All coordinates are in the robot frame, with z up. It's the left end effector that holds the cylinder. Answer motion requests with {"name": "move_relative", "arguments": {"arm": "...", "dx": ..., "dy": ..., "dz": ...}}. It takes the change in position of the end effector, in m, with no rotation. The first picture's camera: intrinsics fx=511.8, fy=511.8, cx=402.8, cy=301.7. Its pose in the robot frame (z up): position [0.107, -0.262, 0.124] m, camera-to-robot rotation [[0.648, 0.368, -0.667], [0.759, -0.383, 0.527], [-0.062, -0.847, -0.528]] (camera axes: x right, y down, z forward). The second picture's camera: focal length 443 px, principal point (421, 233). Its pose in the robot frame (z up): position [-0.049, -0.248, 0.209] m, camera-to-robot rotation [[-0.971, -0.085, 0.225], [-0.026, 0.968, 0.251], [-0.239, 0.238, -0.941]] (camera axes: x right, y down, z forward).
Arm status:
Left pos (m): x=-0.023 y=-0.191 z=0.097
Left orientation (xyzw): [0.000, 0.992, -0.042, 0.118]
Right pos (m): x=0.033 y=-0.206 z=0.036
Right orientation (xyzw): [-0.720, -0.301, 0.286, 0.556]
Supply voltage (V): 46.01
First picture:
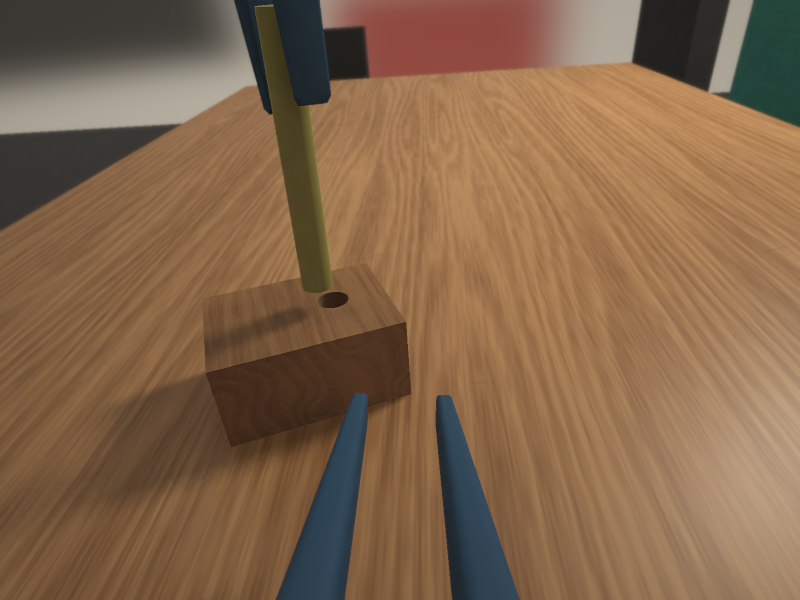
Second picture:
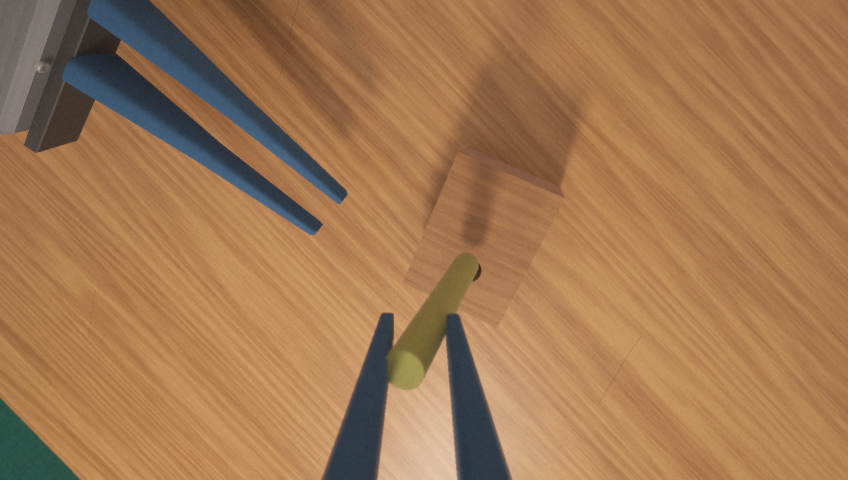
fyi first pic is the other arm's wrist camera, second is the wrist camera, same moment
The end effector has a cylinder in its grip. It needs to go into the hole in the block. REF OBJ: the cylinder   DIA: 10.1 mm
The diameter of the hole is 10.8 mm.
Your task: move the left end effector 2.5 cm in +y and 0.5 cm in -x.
{"name": "move_relative", "arguments": {"arm": "left", "dx": -0.005, "dy": 0.025, "dz": 0.000}}
